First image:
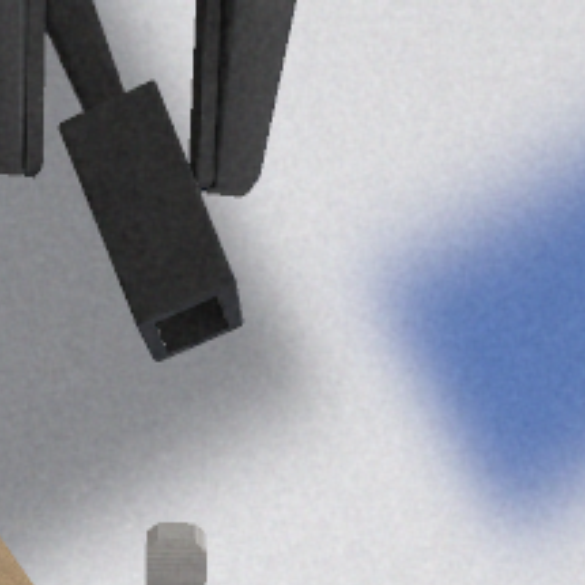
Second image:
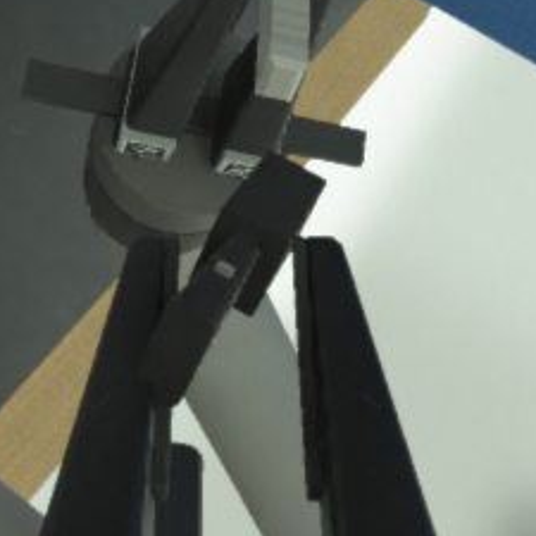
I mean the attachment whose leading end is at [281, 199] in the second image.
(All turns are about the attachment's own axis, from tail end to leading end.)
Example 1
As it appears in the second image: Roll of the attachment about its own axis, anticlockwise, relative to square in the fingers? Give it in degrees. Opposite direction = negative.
-22.9
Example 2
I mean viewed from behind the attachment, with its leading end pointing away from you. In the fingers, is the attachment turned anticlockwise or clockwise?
clockwise
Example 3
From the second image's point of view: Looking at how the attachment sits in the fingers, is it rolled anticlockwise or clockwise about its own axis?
clockwise
